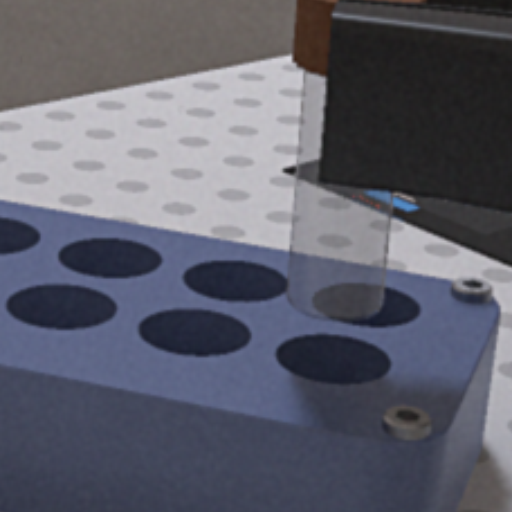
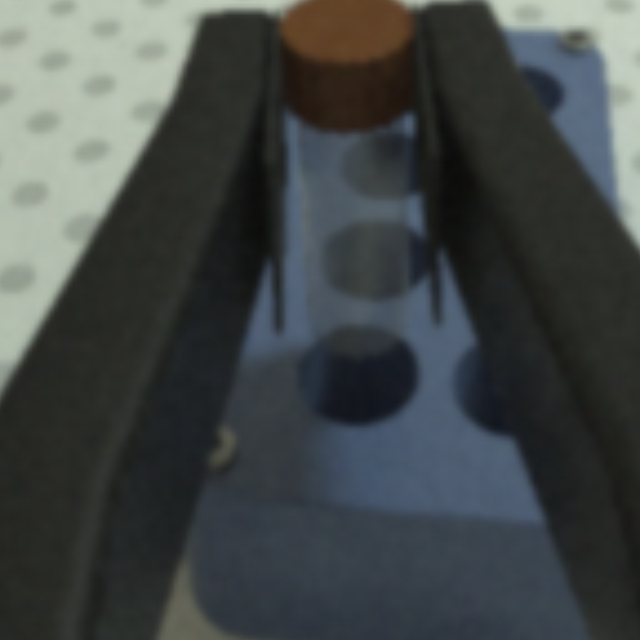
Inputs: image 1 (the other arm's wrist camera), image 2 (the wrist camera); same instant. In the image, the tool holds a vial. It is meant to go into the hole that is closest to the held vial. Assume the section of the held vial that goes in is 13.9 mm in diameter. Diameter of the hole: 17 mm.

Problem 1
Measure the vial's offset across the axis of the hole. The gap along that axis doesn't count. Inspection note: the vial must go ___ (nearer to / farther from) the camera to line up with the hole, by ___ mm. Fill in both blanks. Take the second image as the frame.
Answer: Nearer to, 1 mm
